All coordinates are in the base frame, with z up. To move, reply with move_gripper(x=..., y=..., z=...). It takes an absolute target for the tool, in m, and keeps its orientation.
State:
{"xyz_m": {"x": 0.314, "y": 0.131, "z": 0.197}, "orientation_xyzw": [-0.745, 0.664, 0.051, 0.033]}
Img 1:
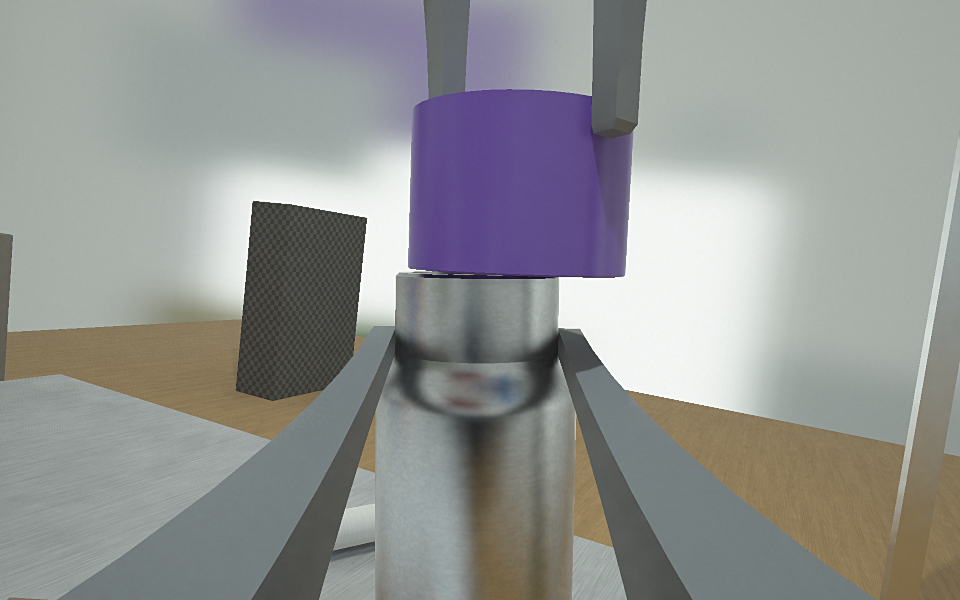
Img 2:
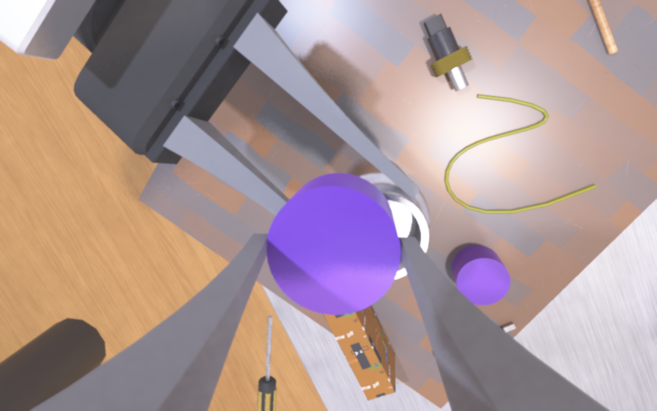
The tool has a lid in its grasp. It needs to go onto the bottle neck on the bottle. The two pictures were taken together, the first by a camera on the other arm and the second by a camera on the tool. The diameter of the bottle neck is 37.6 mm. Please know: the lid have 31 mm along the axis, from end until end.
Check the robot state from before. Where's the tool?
{"x": 0.314, "y": 0.131, "z": 0.197}
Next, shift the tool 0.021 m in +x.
move_gripper(x=0.335, y=0.131, z=0.197)
